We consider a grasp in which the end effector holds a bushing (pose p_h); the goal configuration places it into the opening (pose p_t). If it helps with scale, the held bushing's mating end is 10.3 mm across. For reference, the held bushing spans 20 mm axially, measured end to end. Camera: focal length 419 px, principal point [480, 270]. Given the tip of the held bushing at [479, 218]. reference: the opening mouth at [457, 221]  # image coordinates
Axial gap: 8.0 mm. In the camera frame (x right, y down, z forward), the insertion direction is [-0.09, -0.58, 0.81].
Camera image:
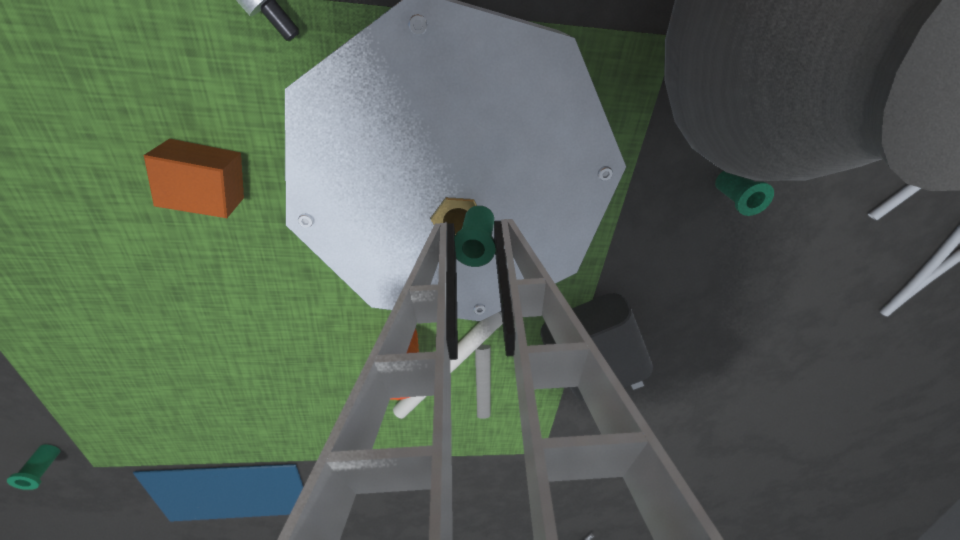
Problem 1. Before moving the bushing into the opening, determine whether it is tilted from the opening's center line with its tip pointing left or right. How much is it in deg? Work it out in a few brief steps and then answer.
Tip at [479, 218]
10 mm back along its center line: [476, 233]
If it were straight, that would be at [482, 232]
The difference has a component of 5.8 px left
At about 3.01 px/mm, that's 5.8 / 3.01 = 1.9 mm
Its rear end leans asin(1.9 / 10) = 11° that way, so its tip points right
So: Right, 11°
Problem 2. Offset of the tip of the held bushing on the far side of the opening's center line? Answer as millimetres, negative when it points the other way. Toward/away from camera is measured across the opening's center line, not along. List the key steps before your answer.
Tip at [479, 218], opening at [457, 221]
Gap along the axis ≈ 8.0 mm
Pushed straight in, it lands at [477, 207]
Its miss has a component of 10.5 px closer to the camera
Scale that way ≈ 2.41 px/mm
Offset = 10.5 / 2.41 = 4.4 mm
So: -4.4
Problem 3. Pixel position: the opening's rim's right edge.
[472, 219]
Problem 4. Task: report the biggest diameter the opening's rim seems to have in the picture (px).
30 px
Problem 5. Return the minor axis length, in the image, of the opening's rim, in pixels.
26 px
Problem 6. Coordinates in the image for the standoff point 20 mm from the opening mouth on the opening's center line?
[460, 250]
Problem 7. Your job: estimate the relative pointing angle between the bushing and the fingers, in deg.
15°
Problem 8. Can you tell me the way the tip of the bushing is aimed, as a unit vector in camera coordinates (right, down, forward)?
[0.10, -0.59, 0.80]
